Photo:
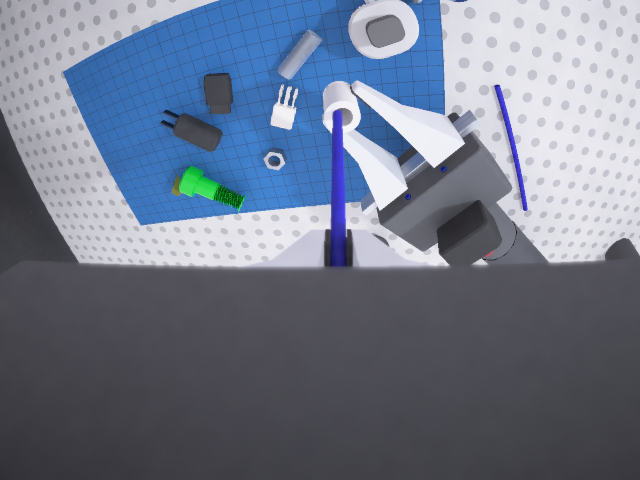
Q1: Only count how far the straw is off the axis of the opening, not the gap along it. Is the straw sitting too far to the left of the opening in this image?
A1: Yes

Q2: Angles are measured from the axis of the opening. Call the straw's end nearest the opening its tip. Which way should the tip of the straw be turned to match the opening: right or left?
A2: Left

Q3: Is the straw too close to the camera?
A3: Yes.

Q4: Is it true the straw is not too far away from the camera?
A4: Yes
